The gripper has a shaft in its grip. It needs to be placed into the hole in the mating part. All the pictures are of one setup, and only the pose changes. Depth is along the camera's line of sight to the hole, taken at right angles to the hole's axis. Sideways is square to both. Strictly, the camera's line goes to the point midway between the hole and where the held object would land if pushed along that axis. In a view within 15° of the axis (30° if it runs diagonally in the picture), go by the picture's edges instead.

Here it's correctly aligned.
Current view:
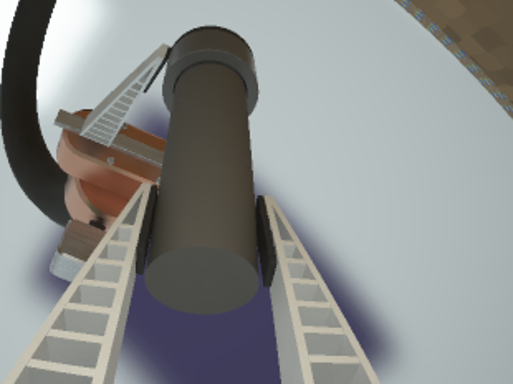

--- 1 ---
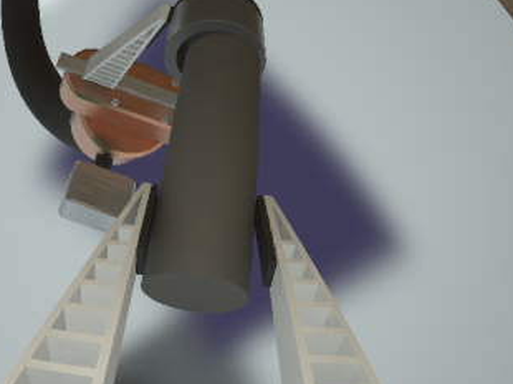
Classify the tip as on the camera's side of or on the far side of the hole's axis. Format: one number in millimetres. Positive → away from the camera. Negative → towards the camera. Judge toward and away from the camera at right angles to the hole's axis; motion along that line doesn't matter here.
-0.9
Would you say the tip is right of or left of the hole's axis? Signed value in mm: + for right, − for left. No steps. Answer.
3.1
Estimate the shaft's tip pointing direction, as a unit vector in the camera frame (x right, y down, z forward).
[0.16, -0.86, 0.49]

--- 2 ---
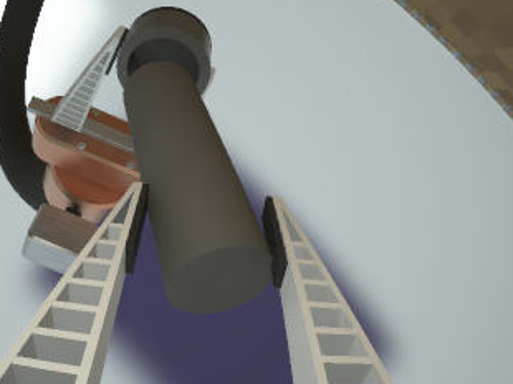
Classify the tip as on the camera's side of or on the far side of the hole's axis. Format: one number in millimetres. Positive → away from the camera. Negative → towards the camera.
4.5
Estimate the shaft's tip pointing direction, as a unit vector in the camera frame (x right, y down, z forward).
[-0.18, -0.72, 0.67]

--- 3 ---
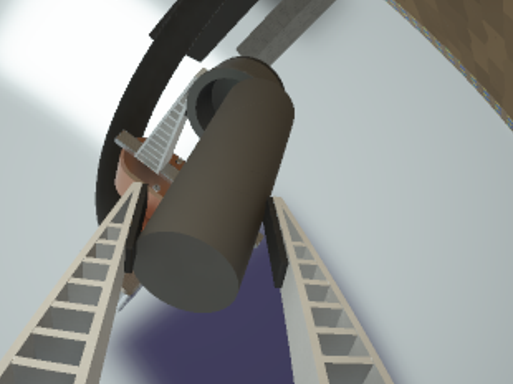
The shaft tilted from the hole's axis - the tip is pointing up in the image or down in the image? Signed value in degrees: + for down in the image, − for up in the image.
-8
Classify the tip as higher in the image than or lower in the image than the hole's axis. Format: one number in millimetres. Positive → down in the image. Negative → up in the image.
-4.5
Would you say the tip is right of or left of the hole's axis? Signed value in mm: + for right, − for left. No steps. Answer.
14.4
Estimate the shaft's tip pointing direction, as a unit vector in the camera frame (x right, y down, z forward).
[0.37, -0.62, 0.69]

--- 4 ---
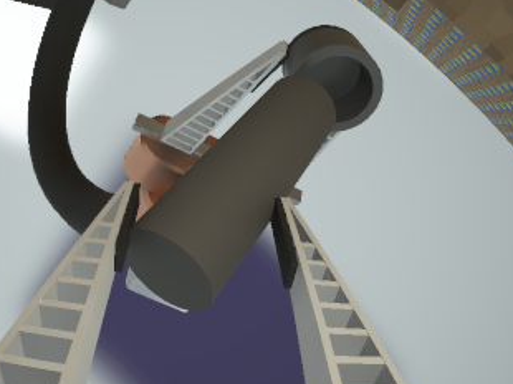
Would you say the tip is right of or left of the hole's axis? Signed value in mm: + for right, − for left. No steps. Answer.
-17.0
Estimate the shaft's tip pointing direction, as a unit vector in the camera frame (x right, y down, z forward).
[0.57, -0.61, 0.54]

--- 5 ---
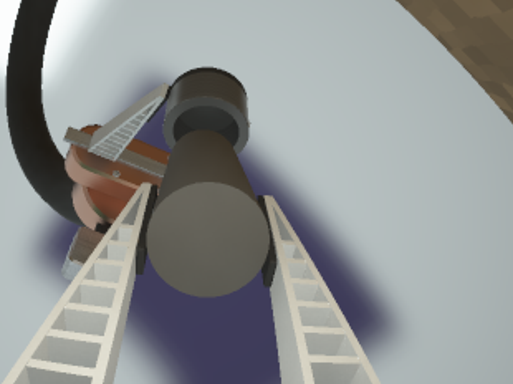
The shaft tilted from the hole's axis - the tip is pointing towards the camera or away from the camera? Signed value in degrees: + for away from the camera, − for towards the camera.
31
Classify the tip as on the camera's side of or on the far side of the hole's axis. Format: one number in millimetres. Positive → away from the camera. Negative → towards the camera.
2.4
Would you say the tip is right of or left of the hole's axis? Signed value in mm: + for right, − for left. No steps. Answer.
-0.5
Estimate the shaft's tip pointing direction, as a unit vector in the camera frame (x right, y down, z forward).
[0.07, -0.32, 0.95]

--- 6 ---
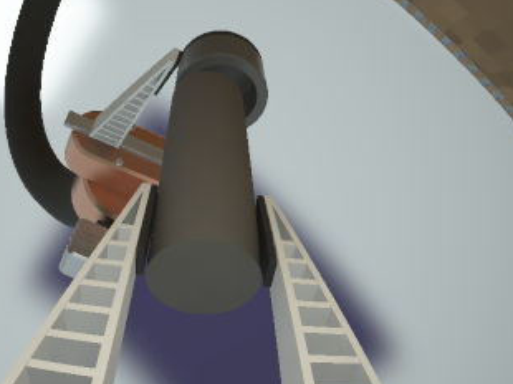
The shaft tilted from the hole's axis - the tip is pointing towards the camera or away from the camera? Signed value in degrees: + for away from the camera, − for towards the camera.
3
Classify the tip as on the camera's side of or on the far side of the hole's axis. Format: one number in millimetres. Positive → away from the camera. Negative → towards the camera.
-0.4
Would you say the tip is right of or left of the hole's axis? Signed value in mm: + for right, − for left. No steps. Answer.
-5.6
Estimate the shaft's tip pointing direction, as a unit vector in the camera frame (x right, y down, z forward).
[0.09, -0.68, 0.73]

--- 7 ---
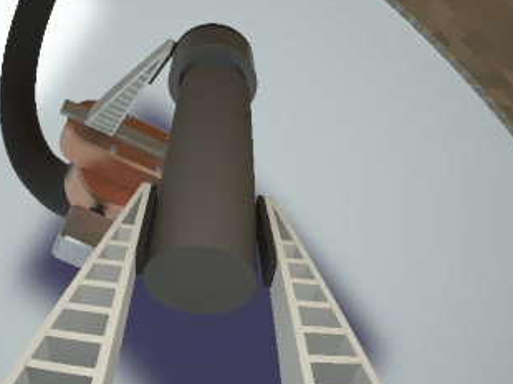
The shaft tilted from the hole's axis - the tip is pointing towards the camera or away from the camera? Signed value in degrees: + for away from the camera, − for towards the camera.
0
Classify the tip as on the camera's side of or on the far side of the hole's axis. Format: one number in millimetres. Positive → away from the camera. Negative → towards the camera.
-4.7
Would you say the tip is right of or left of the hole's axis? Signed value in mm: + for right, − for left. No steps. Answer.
0.8
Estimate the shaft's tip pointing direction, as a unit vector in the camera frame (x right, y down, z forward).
[0.12, -0.71, 0.69]
